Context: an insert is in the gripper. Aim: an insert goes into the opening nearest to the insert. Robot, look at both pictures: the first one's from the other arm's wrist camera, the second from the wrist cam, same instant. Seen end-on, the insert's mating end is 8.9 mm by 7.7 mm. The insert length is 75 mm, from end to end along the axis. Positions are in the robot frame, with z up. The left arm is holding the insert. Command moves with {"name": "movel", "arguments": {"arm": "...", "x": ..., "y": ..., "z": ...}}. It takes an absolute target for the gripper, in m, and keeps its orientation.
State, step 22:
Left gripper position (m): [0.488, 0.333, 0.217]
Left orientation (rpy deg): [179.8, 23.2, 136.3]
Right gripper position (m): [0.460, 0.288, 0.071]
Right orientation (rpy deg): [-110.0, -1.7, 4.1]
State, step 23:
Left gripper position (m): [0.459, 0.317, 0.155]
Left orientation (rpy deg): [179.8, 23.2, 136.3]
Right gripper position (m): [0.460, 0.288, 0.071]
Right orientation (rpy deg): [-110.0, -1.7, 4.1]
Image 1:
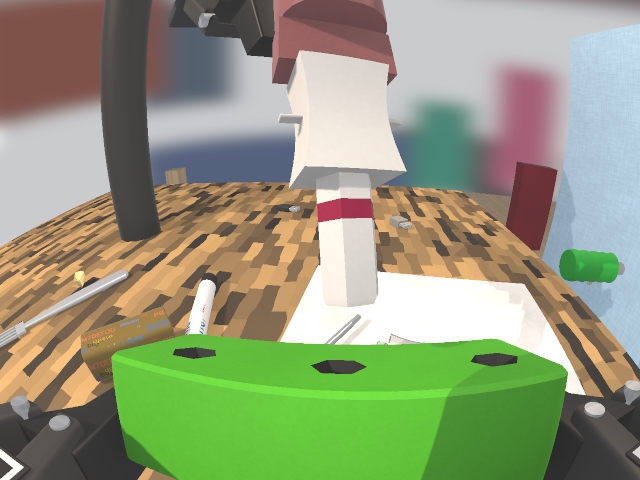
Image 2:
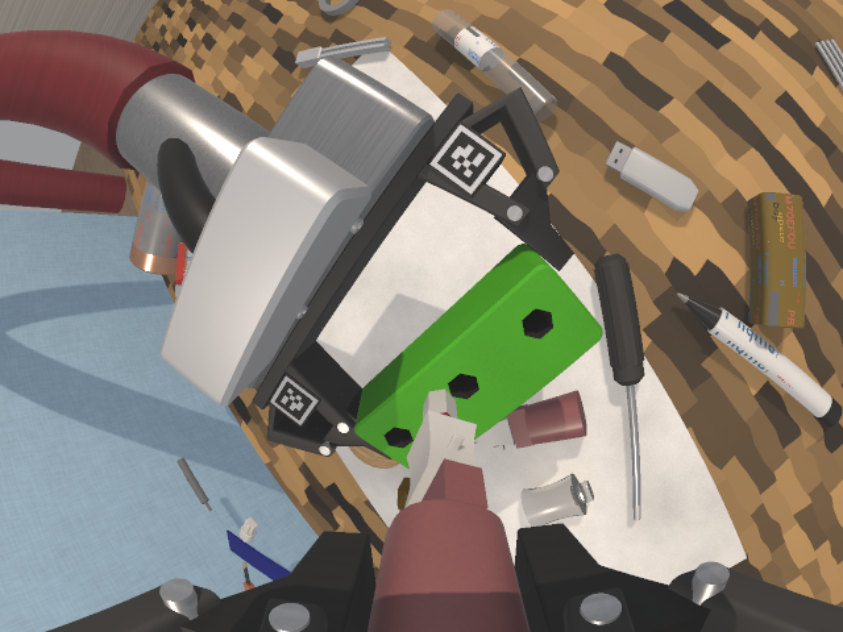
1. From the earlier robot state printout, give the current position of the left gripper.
[0.459, 0.317, 0.155]
